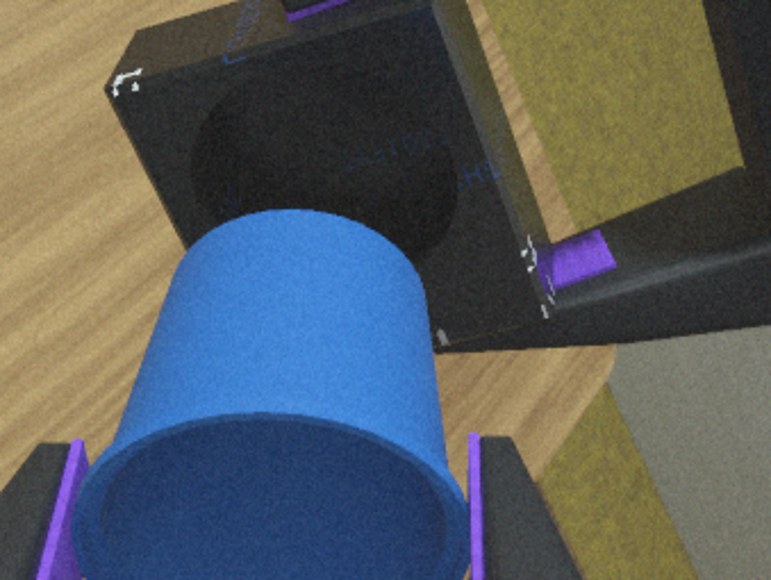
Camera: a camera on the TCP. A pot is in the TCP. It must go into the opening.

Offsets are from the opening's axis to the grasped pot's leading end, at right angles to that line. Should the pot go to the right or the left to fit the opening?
It should go to the left.

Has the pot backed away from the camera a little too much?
No

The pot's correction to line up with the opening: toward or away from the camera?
Away

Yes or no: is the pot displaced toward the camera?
Yes

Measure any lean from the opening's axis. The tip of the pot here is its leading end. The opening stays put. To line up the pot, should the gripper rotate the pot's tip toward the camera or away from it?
Rotate the tip 6° away from the camera.

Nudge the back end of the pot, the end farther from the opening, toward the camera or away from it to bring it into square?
Toward the camera

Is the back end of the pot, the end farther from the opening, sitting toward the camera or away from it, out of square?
Away from it

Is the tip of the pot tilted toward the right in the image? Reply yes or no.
no

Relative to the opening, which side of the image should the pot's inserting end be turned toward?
Right
